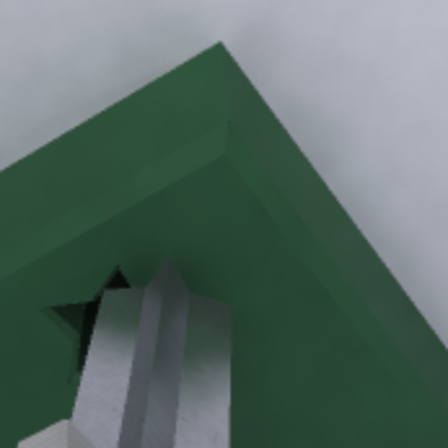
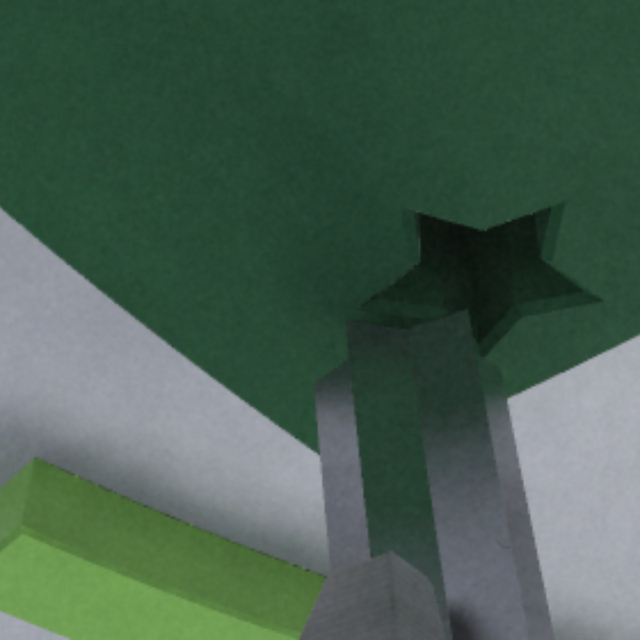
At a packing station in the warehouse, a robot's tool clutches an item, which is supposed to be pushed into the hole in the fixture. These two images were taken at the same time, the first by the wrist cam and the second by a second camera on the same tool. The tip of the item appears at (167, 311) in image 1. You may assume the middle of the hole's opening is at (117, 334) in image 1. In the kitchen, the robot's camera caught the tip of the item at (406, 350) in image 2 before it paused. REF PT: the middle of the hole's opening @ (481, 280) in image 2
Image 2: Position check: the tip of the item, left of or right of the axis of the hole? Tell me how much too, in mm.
Left, 5 mm
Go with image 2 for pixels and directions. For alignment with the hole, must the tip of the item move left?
No
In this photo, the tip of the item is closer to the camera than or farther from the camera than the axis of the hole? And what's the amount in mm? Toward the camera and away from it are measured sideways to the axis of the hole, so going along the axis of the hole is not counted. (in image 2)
Farther, 5 mm
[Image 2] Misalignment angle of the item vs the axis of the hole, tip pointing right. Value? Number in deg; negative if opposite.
-4
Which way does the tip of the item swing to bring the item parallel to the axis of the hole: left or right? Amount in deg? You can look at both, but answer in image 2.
Right, 4 deg
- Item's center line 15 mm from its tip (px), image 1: (151, 430)
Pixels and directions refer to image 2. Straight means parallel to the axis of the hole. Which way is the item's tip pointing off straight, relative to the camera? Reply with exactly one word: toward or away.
toward
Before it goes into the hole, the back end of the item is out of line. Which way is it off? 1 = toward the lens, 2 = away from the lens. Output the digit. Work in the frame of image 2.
2
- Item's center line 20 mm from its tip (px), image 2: (443, 608)
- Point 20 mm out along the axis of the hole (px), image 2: (504, 522)
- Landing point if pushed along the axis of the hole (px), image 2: (405, 330)
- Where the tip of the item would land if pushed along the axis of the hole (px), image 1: (167, 297)
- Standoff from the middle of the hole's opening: 2 mm
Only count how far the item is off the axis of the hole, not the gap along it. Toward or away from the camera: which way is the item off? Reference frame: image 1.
Toward the camera
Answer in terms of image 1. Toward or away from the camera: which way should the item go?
Away from the camera
